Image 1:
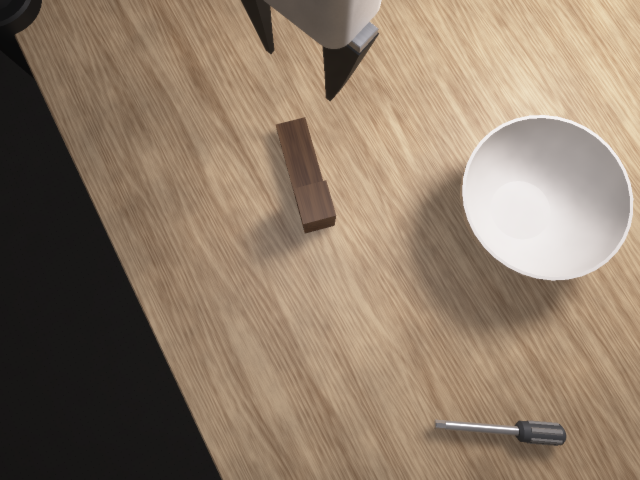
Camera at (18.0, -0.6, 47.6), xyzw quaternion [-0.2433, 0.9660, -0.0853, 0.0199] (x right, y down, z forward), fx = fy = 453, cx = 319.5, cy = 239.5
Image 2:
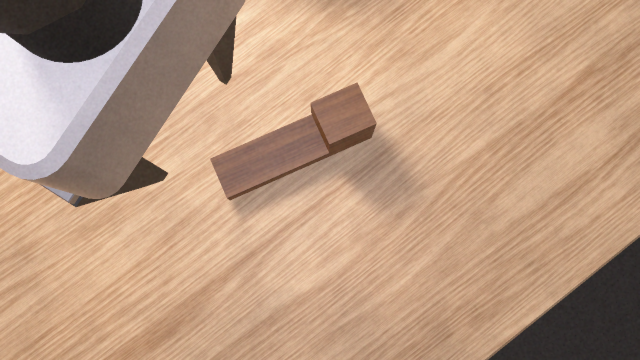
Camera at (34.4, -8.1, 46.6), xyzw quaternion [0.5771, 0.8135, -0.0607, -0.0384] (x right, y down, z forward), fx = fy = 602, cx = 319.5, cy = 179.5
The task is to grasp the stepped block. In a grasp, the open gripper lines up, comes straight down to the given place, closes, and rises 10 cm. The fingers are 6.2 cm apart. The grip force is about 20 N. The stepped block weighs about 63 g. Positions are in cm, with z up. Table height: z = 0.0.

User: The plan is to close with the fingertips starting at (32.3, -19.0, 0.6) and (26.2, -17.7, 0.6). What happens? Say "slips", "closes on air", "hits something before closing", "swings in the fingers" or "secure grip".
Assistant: slips
